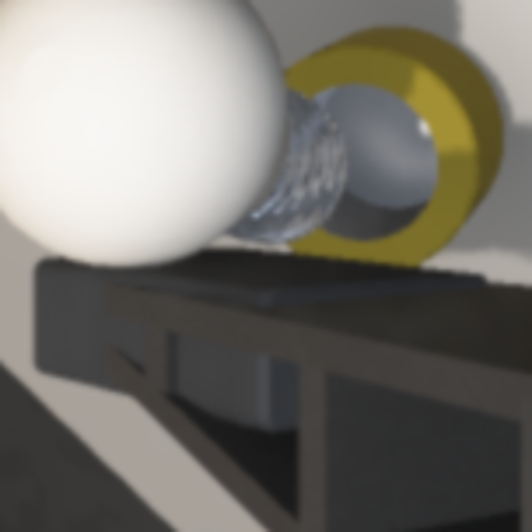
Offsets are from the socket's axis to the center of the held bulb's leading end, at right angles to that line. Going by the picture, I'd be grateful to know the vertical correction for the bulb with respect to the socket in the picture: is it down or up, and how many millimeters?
Down, 0.7 mm
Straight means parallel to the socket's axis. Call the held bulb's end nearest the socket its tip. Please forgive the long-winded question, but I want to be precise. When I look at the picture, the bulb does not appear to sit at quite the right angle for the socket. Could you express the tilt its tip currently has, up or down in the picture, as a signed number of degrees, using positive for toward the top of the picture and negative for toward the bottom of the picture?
-20°
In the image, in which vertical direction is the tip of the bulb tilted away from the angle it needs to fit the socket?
Down
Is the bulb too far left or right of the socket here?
left
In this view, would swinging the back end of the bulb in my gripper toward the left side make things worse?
Yes
